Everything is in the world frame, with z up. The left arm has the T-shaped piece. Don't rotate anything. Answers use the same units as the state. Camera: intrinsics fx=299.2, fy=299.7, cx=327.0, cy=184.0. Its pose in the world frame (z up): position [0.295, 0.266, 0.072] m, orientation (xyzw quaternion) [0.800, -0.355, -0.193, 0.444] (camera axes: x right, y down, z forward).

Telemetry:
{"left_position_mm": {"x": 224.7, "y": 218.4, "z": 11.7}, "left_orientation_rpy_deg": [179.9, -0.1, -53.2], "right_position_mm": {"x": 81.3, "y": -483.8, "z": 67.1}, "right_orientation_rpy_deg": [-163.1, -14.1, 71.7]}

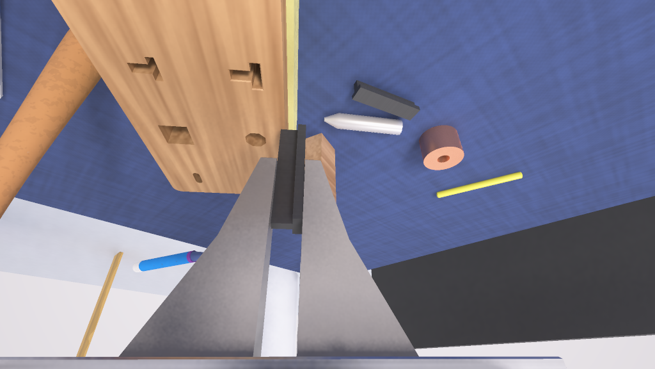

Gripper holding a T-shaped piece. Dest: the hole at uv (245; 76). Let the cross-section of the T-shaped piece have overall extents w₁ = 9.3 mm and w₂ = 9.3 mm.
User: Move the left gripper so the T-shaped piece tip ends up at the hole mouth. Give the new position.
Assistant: {"x": 234.0, "y": 244.1, "z": 9.8}

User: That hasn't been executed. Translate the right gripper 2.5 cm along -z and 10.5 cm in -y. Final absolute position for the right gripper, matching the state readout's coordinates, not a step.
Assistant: {"x": 81.3, "y": -588.8, "z": 42.1}
